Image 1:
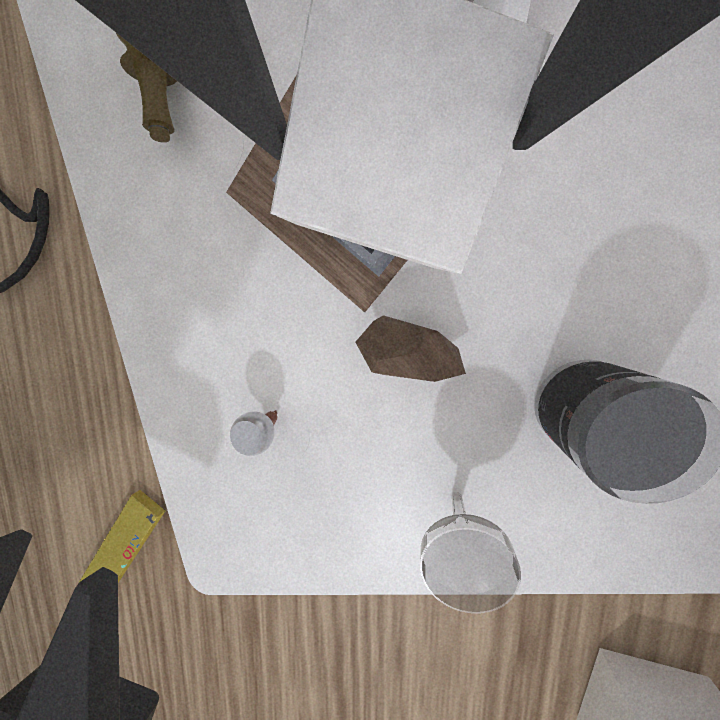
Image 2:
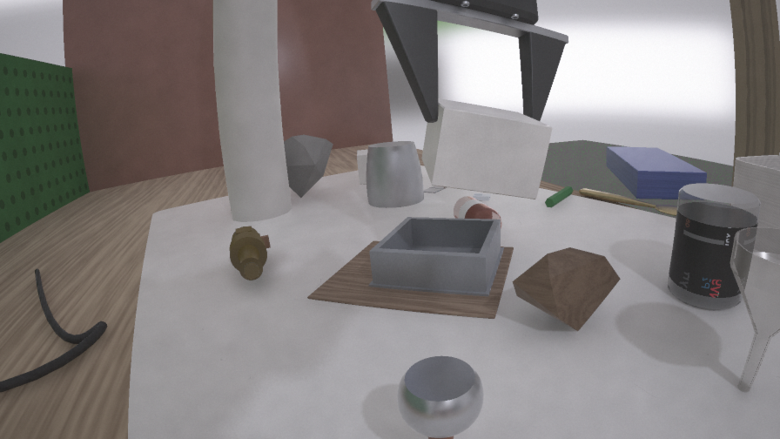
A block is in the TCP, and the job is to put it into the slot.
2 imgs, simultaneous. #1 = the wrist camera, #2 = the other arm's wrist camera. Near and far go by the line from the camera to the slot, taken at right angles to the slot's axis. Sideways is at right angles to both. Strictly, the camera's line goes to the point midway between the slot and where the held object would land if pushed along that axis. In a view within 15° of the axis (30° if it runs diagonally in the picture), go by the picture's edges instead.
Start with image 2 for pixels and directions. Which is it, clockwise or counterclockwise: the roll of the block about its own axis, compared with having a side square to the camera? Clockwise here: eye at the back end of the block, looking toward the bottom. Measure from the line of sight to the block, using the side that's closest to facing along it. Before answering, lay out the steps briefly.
Across its bottom, its midline runs from [427, 171] to [518, 184]
Square to the camera, that would run from [427, 168] to [521, 187]
So it's rolled about 15° counterclockwise
Final answer: counterclockwise

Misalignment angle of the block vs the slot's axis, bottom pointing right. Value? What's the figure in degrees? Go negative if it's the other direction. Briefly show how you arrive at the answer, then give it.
Bottom at [474, 177]
30 mm back along its center line: [483, 126]
If it were straight, that would be at [471, 125]
The difference has a component of 11.9 px right
At about 1.76 px/mm, that's 11.9 / 1.76 = 6.8 mm
Its back end leans asin(6.8 / 30) = 13° that way, so its bottom points left
Final answer: -13

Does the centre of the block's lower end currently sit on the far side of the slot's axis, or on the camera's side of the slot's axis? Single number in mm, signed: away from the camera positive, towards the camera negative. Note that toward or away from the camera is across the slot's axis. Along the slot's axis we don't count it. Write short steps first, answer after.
Image 2: bottom at [474, 177], slot at [440, 233]
Image 1: bottom at [389, 167], slot at [364, 162]
Let g be the gap along the axis, d the offset away from image 2's camera, and s the offset to the right in image 2
s ≈ 21.9 mm
In image 2 it looks 31.3 mm out along the axis: 0.95 g + 0.32 d - 0.01 s = 31.3
In image 1 it looks 7.7 mm across the axis (right is positive): 0.78 d + 0.63 s = 7.7
Solving: g = 35.8 mm, d = -7.8 mm
Final answer: -7.8

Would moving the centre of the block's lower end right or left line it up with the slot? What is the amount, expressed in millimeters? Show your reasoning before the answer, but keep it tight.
Bottom at [474, 177], slot at [440, 233]
Gap along the axis ≈ 36.1 mm
Pushed straight in, it lands at [476, 236]
Its miss has a component of 35.6 px right
Scale that way ≈ 1.63 px/mm
Offset = 35.6 / 1.63 = 21.8 mm
Final answer: 21.8 mm left

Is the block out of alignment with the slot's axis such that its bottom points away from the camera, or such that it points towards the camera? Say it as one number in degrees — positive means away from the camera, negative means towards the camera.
3

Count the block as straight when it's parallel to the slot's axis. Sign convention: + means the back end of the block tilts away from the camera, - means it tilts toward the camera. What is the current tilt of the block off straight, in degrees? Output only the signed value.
-3

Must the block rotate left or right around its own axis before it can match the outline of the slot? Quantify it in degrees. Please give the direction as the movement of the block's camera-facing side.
22° left

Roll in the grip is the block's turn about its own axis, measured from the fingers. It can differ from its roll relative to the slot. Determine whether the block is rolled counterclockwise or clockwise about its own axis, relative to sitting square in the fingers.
clockwise
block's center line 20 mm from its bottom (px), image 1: [394, 152]
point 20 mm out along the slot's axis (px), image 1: [355, 142]
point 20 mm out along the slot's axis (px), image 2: [438, 202]
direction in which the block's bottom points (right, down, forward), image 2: [-0.13, 0.92, 0.37]
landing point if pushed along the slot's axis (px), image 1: [397, 198]

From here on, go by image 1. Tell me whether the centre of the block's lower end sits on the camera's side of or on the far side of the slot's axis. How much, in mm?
21.4 mm to the camera's side

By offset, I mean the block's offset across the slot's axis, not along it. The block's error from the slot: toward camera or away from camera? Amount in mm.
Toward camera, 21.4 mm.
